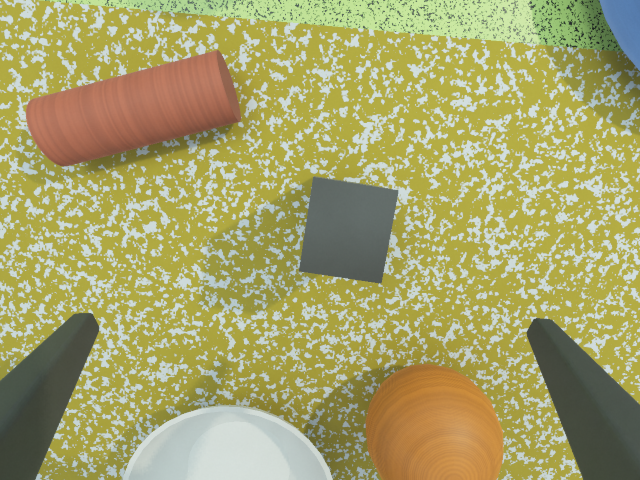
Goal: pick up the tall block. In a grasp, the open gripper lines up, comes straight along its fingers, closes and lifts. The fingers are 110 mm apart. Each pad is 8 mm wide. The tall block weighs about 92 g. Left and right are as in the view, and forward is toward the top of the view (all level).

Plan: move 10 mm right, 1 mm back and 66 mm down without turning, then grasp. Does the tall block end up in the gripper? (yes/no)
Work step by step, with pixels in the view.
Open fingertips: (207, 265) and (471, 268)
Their height above the table: 74 mm
Way in: clear.
The fingers overlap it by 6 mm from their tips.
Width at the pads: 34 mm
Once gripped, the pads press on it about 5° from head-on.
Weight: about 92 g
Center of mass: (341, 220)
The pads can hold that.
Answer: yes
